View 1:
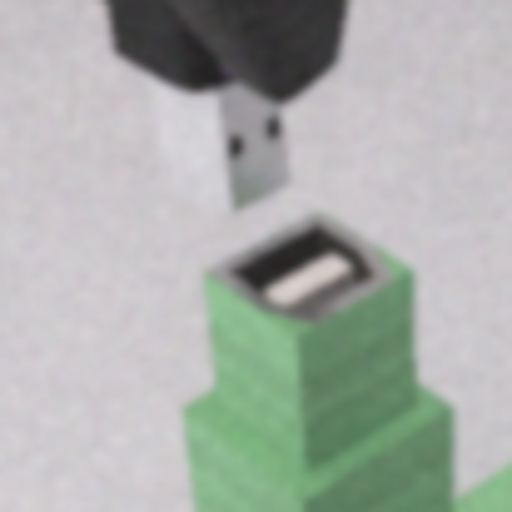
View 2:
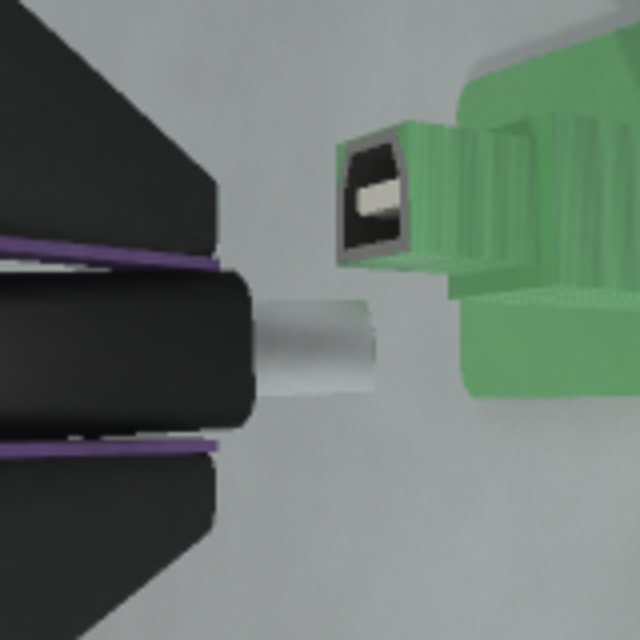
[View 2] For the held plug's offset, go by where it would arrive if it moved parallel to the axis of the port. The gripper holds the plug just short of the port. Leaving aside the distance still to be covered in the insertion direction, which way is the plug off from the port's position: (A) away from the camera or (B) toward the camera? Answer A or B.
A
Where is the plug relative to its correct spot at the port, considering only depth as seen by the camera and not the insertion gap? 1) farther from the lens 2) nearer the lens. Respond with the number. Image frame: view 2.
1
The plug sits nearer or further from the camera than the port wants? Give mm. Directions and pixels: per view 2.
Further, 1.2 mm.
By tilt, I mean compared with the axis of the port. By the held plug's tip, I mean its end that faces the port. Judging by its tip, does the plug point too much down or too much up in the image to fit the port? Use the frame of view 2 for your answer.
up
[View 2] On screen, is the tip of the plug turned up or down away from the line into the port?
up
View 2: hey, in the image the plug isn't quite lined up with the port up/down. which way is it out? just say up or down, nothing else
down
